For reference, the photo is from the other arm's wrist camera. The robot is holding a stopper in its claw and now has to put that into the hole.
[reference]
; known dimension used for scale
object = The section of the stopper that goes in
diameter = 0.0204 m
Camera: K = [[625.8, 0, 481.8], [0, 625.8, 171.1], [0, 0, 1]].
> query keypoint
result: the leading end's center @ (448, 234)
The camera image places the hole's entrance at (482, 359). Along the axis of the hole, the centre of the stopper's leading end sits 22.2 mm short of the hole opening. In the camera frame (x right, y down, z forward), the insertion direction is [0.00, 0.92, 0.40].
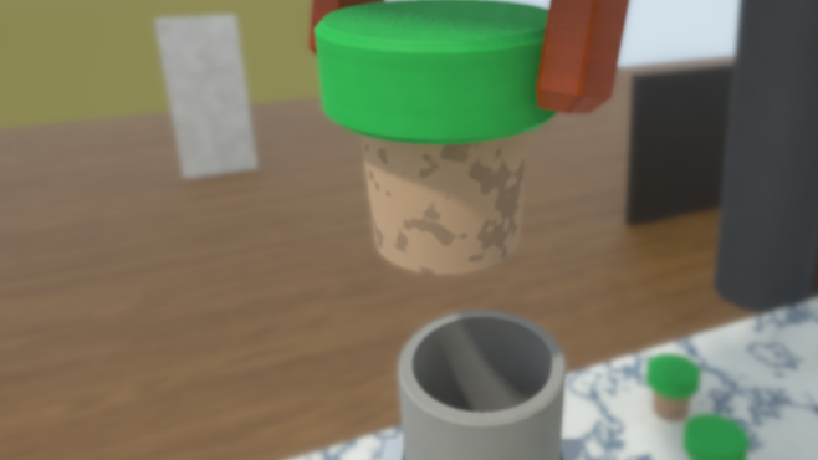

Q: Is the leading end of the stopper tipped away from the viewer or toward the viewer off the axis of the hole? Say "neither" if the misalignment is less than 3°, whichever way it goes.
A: neither
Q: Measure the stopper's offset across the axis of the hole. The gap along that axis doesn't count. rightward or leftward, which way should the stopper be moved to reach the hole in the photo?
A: rightward
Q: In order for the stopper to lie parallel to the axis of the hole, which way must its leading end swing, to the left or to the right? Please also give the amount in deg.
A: 0°
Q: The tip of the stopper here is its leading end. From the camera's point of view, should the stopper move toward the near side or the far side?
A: Toward the far side.
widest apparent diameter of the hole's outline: 141 px
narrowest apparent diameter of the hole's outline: 95 px
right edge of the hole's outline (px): (552, 358)
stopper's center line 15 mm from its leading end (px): (445, 126)
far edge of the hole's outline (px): (480, 316)
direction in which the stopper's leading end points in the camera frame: [0.00, 0.92, 0.40]
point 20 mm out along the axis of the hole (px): (482, 242)
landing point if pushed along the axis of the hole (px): (451, 367)
